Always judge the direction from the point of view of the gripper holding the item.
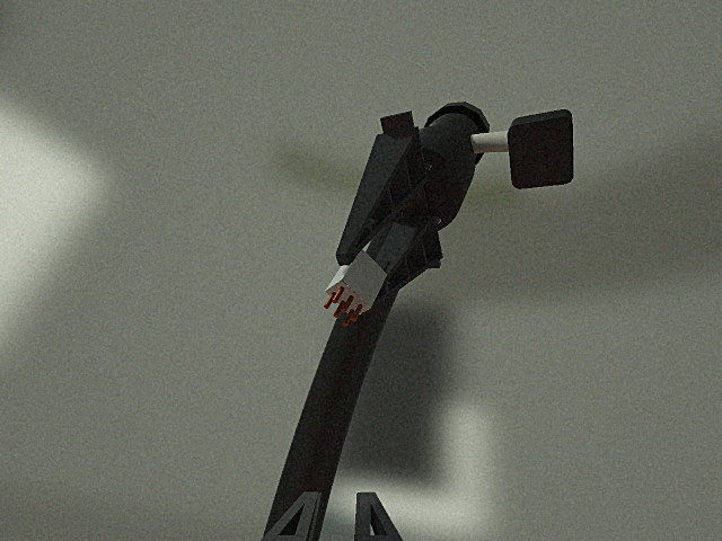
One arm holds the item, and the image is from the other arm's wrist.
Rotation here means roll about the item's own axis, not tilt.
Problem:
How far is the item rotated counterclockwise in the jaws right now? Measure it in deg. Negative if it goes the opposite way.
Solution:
-29
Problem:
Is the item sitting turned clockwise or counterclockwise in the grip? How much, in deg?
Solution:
Clockwise, 29 deg
